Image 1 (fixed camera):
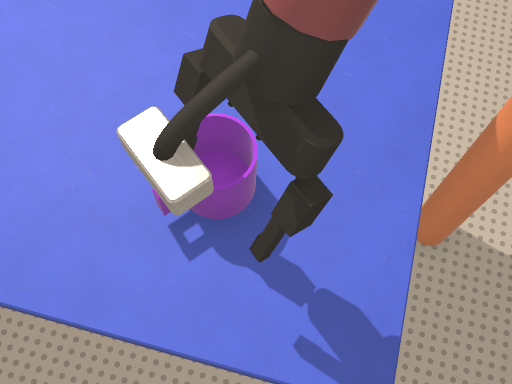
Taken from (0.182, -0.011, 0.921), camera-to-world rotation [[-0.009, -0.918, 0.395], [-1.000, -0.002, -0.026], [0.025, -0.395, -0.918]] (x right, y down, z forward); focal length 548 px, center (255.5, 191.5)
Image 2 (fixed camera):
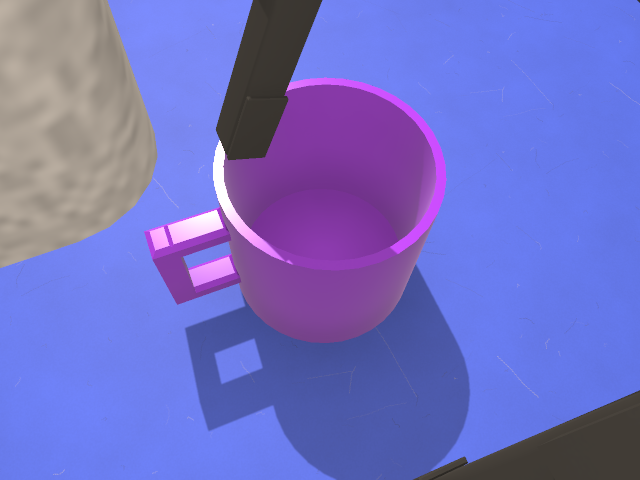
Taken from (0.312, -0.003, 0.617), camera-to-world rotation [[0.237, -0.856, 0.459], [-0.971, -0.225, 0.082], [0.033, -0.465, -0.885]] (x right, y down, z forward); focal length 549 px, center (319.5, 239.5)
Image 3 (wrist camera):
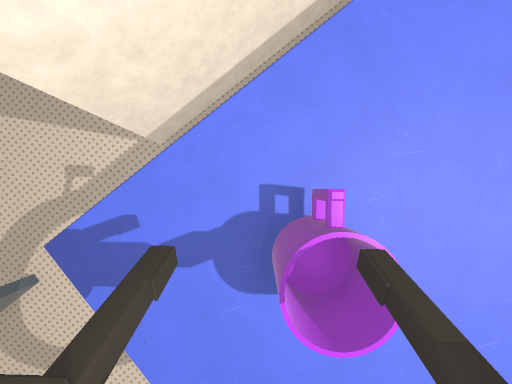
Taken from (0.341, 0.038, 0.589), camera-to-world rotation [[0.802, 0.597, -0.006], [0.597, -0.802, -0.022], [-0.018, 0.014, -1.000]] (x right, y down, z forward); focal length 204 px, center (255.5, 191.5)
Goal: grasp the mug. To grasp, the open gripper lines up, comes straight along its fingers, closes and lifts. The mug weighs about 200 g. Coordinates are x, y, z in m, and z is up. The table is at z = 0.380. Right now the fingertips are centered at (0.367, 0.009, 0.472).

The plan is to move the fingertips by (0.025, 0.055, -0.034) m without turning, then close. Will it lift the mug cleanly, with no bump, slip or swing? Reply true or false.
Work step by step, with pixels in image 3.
Open fingertips: (265, 201) and (408, 203)
Their height above the table: 0.058 m
Way in: clear.
The fingers overlap it by 0.010 m from their tips.
Width at the pads: 0.011 m
Once gripped, the pads press on it head-on.
Weight: about 200 g
Center of mass: (321, 261)
The pads can hold that.
Answer: true

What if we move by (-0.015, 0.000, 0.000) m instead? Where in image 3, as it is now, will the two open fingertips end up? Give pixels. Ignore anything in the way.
(156, 239) and (337, 242)

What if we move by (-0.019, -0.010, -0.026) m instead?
(162, 237) and (310, 240)

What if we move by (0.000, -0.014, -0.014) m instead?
(173, 264) and (334, 267)

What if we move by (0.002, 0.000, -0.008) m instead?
(184, 252) and (354, 255)
